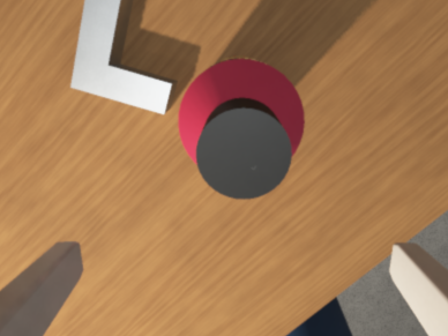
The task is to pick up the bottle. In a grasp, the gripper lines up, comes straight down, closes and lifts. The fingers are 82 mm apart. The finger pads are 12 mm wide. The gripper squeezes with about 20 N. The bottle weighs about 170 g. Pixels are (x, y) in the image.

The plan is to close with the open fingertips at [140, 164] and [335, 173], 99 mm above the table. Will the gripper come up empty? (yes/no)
yes
